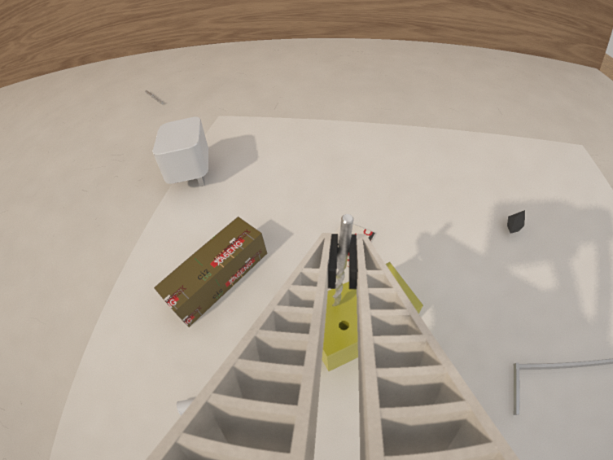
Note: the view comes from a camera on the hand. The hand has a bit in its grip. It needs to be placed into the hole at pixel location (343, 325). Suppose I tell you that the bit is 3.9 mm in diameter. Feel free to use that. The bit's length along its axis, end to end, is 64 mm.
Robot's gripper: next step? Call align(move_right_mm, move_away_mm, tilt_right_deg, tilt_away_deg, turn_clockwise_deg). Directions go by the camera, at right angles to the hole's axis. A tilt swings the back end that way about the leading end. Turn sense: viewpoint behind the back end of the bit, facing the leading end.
align(3.8, -9.7, -3, 1, 0)
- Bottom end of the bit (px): x=335, y=304
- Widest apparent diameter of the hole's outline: 11 px
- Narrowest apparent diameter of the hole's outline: 9 px
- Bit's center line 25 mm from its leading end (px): x=339, y=279
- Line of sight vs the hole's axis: 22 deg
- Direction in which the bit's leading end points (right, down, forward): [-0.08, 0.75, 0.66]
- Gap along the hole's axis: 2 mm
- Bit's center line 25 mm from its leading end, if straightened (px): x=335, y=278
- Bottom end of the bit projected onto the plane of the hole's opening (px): x=335, y=306
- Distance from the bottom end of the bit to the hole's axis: 10 mm
